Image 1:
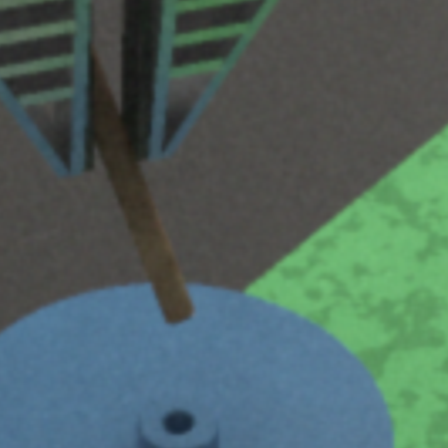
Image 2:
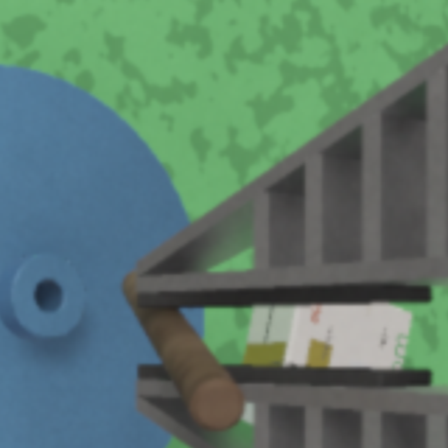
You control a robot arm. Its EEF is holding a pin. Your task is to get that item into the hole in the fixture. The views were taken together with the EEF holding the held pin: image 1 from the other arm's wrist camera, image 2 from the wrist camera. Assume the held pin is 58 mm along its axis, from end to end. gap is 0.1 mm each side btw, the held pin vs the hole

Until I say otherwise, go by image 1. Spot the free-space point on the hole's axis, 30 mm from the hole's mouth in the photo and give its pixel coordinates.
x=181, y=269
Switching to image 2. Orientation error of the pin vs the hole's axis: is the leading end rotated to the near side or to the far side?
far side
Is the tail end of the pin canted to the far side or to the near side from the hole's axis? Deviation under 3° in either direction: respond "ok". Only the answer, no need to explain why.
near side
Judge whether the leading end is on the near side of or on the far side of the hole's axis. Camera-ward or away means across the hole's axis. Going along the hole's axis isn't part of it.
far side
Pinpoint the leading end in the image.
x=138, y=285
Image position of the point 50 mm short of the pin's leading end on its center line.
x=202, y=383
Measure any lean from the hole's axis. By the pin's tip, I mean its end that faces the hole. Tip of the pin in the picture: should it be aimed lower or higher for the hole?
lower
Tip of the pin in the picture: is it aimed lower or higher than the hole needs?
higher
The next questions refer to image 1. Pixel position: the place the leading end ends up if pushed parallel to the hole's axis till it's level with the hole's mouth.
x=179, y=425
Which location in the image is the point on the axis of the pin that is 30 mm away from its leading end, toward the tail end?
x=105, y=122
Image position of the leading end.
x=181, y=319
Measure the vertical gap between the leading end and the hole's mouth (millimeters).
21.5 mm
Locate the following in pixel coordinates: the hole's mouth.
x=178, y=422
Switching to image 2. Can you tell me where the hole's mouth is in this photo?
x=50, y=296
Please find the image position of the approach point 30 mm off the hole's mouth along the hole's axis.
x=172, y=280
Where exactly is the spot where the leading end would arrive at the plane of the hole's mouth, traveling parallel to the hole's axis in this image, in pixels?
x=55, y=296
